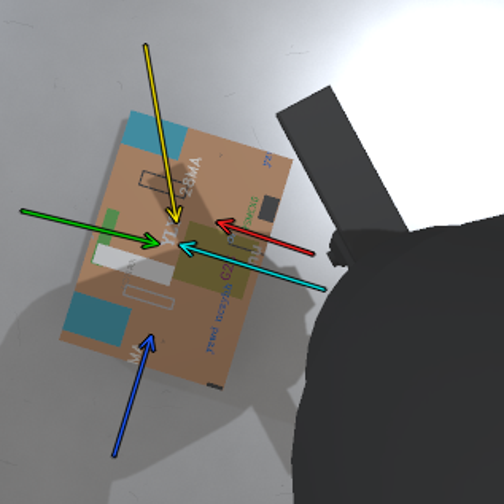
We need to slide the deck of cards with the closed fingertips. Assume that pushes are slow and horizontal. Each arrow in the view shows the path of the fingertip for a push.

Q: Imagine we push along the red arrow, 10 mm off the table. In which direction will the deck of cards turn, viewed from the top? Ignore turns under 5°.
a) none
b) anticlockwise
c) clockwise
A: b
